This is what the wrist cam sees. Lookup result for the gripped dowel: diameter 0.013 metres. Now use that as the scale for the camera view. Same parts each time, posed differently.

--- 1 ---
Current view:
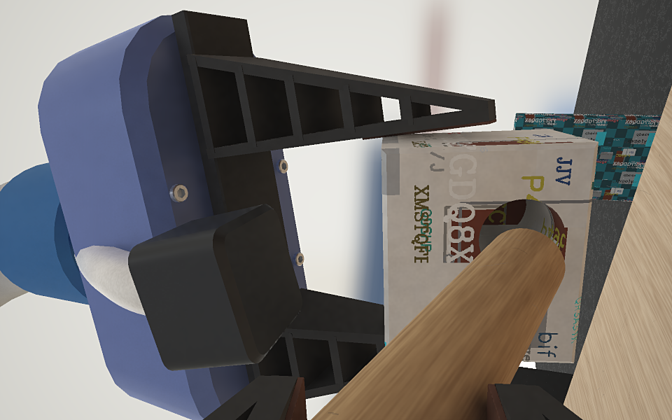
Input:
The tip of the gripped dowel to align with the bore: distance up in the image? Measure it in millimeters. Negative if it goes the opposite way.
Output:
2.4
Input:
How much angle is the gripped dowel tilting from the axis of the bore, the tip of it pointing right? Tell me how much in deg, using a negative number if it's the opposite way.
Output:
29.0
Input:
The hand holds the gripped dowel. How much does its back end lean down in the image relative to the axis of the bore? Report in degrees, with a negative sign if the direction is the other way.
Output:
2.1
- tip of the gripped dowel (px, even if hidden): (525, 262)
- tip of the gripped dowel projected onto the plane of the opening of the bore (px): (516, 250)
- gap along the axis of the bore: 5.7 mm

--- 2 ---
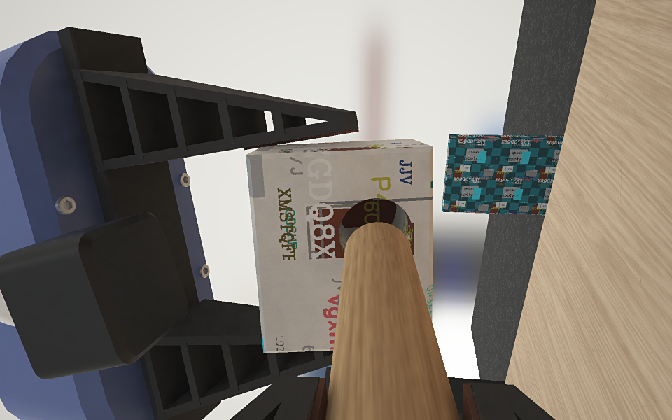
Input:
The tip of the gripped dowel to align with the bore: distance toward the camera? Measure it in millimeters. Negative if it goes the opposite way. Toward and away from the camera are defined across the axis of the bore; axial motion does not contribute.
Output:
1.8
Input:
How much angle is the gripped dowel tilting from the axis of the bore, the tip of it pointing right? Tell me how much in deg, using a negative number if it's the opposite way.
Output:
4.8
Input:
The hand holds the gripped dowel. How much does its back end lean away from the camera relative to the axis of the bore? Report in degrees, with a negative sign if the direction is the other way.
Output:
1.7
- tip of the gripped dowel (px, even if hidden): (377, 252)
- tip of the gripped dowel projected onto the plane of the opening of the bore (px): (374, 243)
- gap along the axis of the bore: 6.0 mm

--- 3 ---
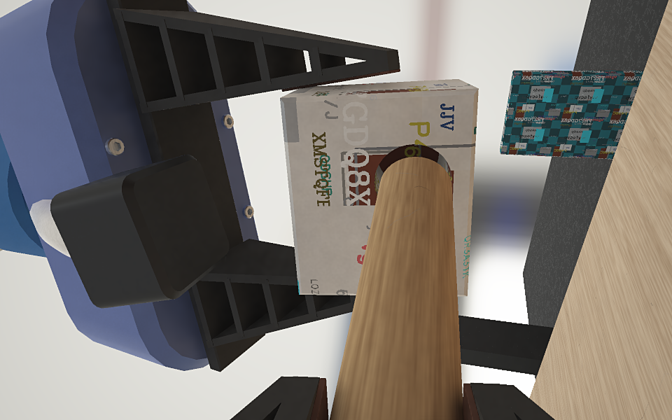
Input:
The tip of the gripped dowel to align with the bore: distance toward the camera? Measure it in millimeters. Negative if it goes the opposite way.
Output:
-1.7
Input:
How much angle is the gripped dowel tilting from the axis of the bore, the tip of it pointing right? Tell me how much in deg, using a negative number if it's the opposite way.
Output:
7.7
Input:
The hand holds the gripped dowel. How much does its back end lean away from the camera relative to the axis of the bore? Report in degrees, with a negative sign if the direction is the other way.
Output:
11.9
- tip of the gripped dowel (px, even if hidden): (415, 186)
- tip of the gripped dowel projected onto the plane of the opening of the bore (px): (412, 174)
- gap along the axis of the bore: 8.6 mm

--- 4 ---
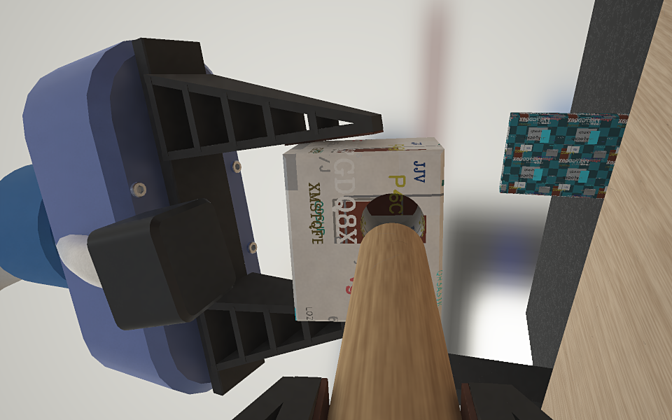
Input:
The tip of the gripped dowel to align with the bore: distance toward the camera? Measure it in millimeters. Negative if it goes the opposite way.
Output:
-0.5
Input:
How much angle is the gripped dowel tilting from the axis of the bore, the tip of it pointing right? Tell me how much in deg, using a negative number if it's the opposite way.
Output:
0.1
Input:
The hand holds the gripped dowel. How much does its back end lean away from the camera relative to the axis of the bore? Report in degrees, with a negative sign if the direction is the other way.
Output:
0.0
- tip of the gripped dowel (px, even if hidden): (392, 253)
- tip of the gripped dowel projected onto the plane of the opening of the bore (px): (391, 222)
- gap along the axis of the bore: 20.6 mm

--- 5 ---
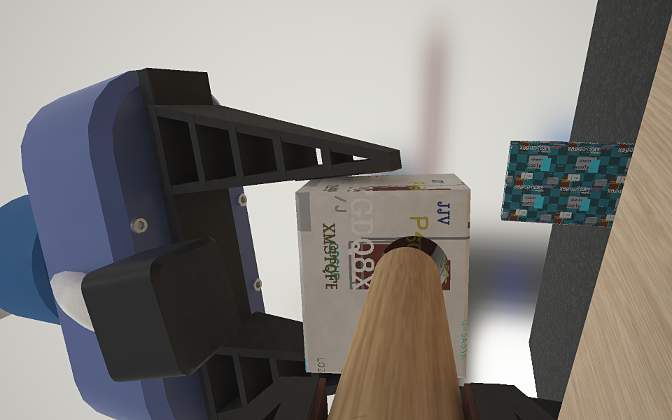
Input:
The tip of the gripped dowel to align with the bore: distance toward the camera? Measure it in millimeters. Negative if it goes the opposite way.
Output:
-2.4
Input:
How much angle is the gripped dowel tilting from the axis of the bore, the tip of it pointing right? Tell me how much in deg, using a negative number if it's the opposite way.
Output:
2.9
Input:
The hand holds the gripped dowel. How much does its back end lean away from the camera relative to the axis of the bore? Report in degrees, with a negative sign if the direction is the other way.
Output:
-3.5
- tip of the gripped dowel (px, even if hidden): (406, 277)
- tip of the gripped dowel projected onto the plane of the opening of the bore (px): (404, 260)
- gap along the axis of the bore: 10.9 mm
